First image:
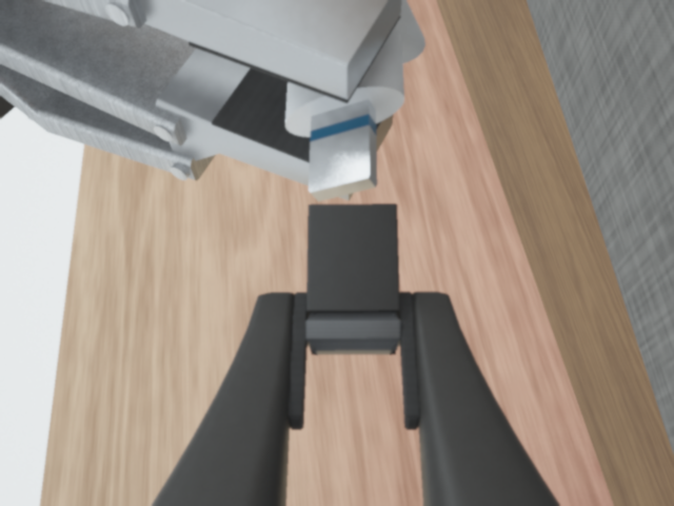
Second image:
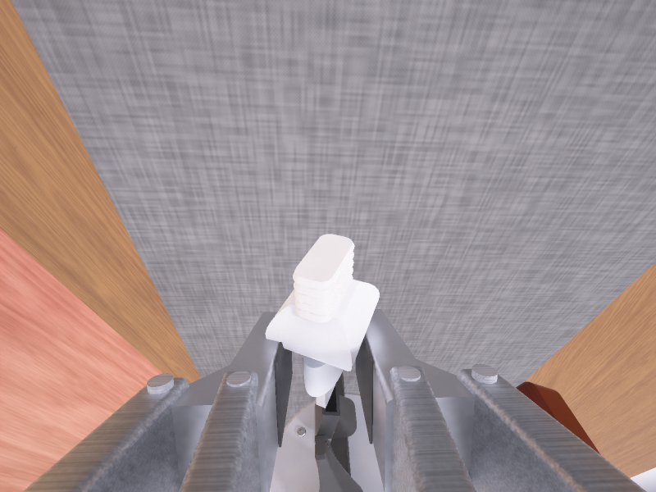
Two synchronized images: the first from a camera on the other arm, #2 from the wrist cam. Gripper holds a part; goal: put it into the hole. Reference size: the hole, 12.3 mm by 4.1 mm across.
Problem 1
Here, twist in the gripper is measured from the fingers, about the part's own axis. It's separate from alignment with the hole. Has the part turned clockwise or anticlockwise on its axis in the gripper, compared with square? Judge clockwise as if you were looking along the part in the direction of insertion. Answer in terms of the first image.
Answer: Clockwise
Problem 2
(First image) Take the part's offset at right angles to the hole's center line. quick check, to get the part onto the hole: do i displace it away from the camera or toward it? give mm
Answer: toward the camera, 2.1 mm
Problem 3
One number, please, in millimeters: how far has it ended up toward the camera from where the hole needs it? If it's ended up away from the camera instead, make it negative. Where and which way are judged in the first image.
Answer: -2.1 mm
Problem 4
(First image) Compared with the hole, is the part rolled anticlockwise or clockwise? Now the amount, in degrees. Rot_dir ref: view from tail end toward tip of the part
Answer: 24.0 degrees clockwise
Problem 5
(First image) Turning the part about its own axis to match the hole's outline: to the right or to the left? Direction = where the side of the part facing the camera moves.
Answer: Right
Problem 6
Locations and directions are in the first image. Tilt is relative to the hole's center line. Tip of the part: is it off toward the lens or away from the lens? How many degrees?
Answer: Toward the lens, 9.2°
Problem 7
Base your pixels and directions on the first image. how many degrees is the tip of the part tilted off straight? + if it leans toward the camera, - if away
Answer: +9.2°
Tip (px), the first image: x=342, y=190
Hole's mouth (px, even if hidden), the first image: x=352, y=211
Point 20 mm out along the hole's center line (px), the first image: x=351, y=107
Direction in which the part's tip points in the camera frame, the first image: [-0.01, 0.88, -0.47]
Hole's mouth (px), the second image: x=330, y=395
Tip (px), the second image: x=327, y=392
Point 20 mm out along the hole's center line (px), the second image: x=340, y=363
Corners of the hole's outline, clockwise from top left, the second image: x=324, y=379, x=335, y=380, x=336, y=412, x=325, y=411
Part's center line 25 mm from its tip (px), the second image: x=326, y=348
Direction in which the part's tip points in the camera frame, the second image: [0.01, 0.82, 0.58]
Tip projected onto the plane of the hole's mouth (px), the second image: x=325, y=399
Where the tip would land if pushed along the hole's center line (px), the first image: x=342, y=216
